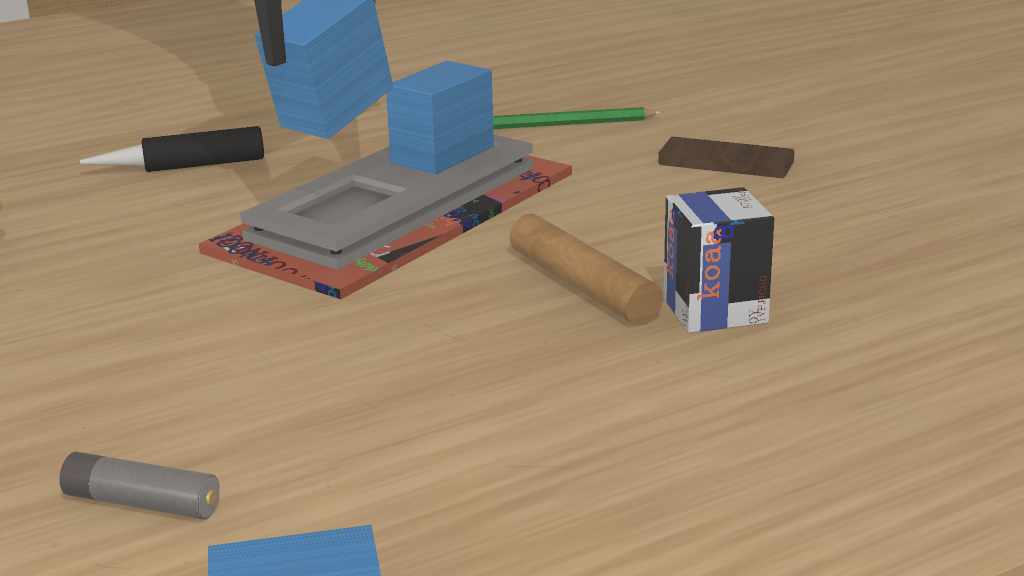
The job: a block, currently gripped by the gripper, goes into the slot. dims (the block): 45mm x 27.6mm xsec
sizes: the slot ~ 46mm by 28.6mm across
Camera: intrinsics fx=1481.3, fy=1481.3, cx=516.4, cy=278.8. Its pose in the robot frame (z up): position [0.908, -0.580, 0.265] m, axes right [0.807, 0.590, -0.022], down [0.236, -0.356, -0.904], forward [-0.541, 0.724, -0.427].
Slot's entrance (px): (343, 198)
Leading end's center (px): (337, 108)
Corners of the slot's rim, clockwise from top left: (283, 208), (353, 176), (400, 189), (331, 222)
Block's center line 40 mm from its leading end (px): (317, 26)
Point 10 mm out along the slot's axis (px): (341, 177)
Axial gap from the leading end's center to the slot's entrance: 41.8 mm
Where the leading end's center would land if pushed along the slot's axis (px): (344, 197)

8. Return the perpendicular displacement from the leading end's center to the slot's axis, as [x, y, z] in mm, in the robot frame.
[0.3, -1.6, 0.0]

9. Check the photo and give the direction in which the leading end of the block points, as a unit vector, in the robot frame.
[-0.02, 0.24, -0.97]

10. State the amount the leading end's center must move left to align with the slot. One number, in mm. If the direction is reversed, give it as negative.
0.8

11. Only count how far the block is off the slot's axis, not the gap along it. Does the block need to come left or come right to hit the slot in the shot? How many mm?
Left, 0.8 mm

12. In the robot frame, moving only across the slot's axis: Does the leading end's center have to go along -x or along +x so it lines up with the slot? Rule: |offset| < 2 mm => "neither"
neither

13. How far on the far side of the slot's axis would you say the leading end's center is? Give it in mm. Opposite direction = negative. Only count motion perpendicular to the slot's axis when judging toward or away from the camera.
1.4

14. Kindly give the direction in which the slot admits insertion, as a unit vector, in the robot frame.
[0.00, 0.00, -1.00]

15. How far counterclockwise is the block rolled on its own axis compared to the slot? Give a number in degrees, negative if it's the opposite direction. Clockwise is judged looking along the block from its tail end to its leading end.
1

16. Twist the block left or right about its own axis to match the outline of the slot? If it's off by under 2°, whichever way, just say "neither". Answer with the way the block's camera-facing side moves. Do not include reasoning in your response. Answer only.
neither

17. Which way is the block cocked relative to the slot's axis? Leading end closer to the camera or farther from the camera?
Farther

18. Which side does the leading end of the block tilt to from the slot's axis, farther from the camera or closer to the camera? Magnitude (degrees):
Farther, 11°

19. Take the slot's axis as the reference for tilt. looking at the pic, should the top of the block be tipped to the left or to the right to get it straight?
right

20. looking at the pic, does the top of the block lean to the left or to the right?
left
